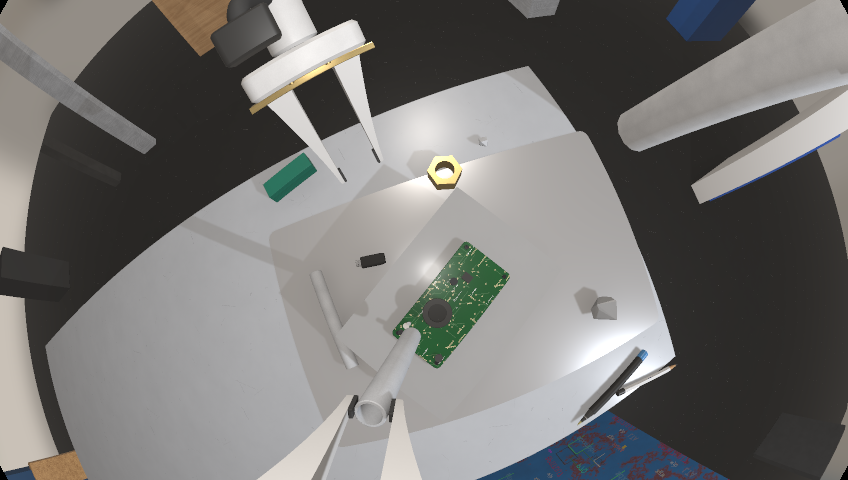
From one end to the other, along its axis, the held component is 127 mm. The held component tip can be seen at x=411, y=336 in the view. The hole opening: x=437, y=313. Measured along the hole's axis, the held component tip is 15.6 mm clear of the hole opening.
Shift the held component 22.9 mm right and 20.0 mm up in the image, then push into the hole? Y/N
No. Swing the held component's rear end 5 degrees right and 11 degrees up in the image, pivoting on its tip. Then make that move, and push it straight in.
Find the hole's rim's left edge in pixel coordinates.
x=427, y=313
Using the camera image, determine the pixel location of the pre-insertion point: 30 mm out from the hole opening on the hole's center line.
x=437, y=315
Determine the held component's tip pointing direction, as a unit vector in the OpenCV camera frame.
[0.12, -0.01, 0.99]
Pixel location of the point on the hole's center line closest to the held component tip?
x=437, y=314
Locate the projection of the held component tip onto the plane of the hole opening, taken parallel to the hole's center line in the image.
x=412, y=334
